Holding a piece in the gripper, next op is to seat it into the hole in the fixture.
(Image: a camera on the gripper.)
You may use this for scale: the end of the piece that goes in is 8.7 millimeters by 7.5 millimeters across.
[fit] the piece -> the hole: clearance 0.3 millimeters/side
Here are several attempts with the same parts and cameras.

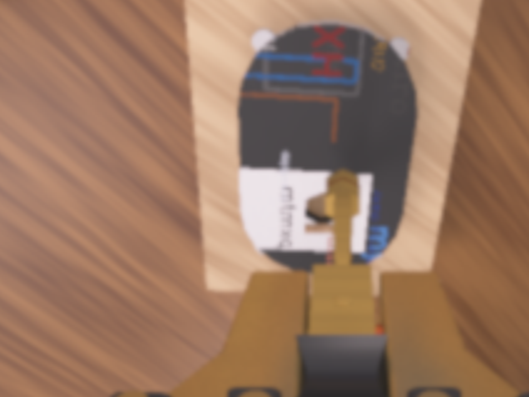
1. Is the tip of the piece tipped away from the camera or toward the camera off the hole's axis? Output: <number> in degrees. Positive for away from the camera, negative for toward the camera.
-6.1
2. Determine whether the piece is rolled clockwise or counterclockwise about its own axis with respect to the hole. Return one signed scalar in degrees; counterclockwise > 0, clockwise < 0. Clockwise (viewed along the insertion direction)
4.0
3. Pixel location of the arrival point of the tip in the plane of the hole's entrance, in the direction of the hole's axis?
[342, 173]

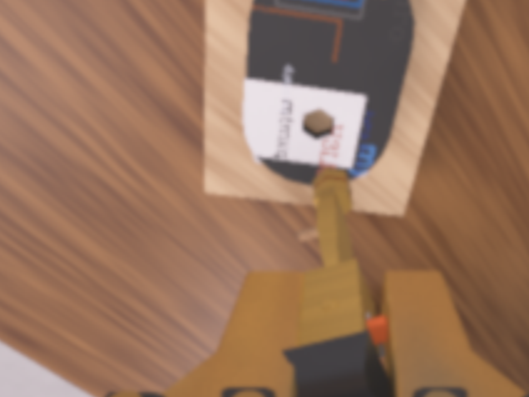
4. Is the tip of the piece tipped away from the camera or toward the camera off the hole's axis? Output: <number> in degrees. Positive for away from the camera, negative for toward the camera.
-0.6
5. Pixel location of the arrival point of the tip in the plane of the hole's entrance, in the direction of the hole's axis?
[332, 126]

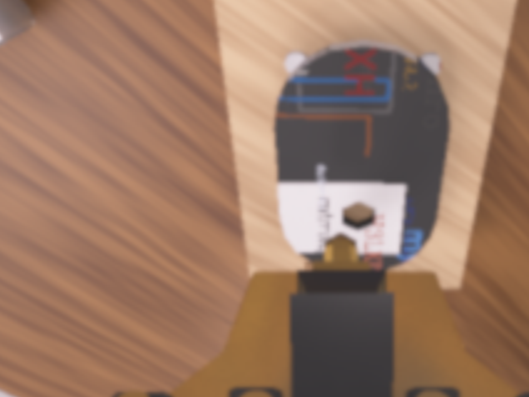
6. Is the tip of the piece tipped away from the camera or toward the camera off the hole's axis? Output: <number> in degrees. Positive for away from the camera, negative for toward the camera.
27.8
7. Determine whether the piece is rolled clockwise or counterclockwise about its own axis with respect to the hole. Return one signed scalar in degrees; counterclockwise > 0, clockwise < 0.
0.6
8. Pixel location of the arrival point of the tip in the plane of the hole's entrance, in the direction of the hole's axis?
[340, 221]

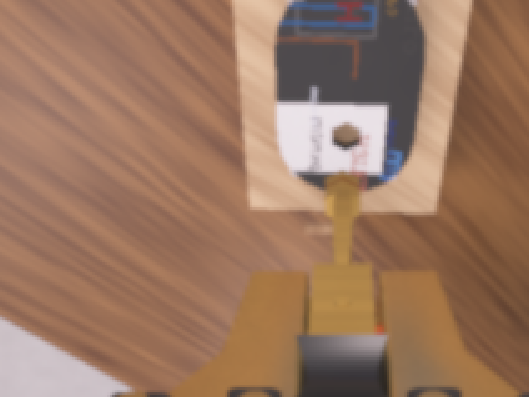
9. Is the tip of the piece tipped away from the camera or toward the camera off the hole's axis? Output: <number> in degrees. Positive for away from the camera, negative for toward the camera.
0.1
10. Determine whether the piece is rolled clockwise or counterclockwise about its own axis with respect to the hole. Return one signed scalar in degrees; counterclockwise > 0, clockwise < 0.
2.1
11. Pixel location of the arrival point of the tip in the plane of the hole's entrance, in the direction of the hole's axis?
[342, 115]
